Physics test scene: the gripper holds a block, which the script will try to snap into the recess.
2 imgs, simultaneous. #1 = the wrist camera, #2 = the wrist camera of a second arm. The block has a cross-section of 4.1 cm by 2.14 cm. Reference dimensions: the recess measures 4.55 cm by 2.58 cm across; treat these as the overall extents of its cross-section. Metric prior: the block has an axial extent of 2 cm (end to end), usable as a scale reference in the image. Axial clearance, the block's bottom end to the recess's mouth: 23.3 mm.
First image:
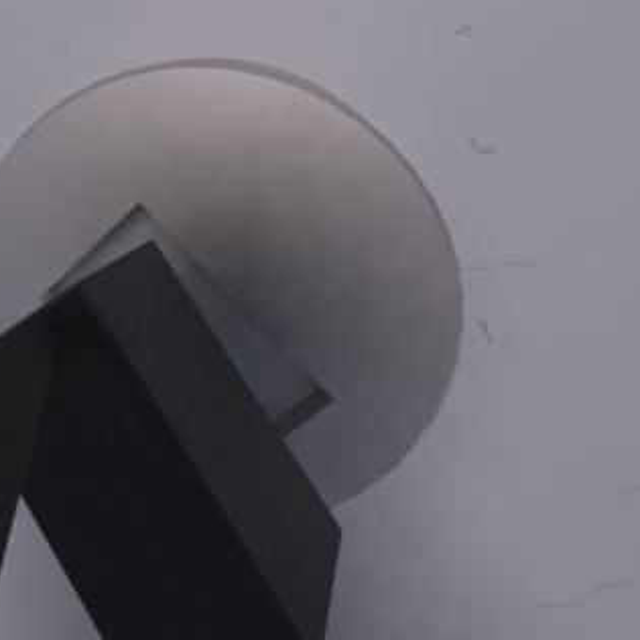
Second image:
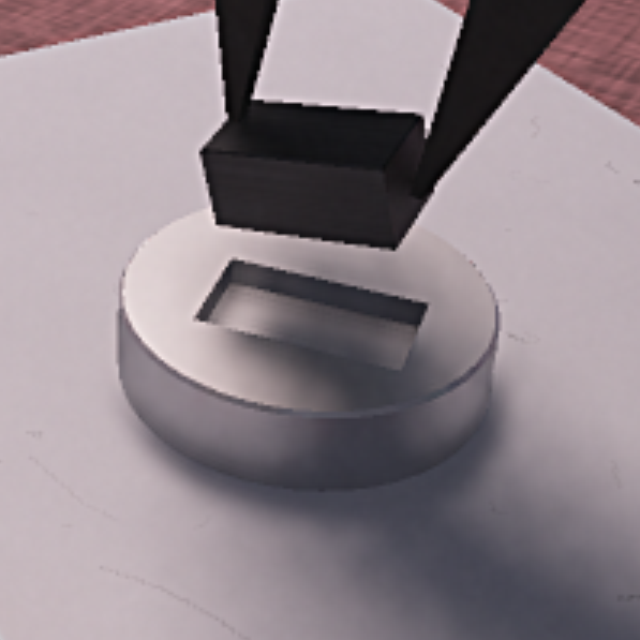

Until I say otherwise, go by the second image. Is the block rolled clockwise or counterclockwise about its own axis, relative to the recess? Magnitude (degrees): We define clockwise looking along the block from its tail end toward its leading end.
Clockwise, 8 degrees

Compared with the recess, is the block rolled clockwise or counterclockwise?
Clockwise

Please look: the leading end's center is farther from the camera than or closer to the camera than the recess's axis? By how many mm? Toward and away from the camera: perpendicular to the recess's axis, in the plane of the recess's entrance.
Farther, 4.5 mm

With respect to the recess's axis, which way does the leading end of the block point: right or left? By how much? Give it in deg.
Right, 12 degrees

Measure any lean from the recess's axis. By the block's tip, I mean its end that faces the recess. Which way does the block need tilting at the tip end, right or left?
Left
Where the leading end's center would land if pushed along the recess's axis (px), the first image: (199, 330)
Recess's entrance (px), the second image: (311, 311)
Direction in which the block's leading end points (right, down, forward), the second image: [0.25, 0.84, 0.49]
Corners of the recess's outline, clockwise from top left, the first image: (39, 298), (139, 202), (334, 400), (221, 484)
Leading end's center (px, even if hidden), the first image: (179, 410)
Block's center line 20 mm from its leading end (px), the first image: (111, 503)
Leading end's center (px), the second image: (324, 210)

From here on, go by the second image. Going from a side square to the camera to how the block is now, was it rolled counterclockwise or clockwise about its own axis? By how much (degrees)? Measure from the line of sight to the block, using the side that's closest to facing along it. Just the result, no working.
Clockwise, 30 degrees

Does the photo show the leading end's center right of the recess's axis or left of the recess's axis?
Right

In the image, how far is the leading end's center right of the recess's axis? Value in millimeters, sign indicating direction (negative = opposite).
0.9
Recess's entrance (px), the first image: (181, 347)
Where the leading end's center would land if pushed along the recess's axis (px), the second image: (316, 300)
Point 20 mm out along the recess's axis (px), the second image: (317, 235)
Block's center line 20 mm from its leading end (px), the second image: (309, 131)
